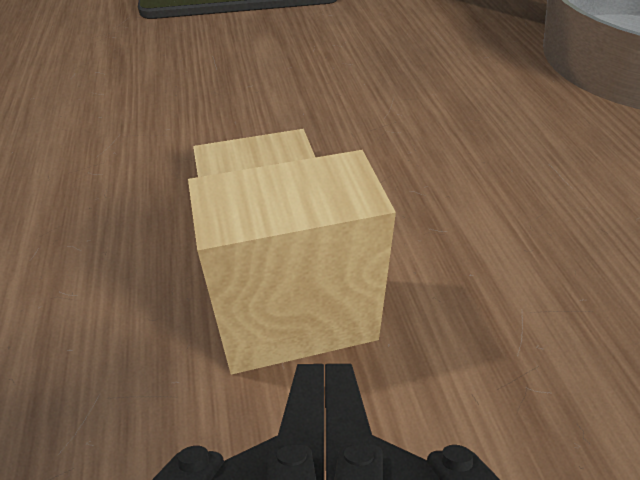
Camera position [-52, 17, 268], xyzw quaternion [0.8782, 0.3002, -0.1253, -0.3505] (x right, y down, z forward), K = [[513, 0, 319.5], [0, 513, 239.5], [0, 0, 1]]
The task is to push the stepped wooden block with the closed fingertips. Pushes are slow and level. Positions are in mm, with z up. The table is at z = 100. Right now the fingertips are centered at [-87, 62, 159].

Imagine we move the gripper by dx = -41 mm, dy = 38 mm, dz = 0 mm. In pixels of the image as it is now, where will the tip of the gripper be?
[294, 220]

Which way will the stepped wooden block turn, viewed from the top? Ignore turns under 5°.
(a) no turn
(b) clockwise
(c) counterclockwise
a
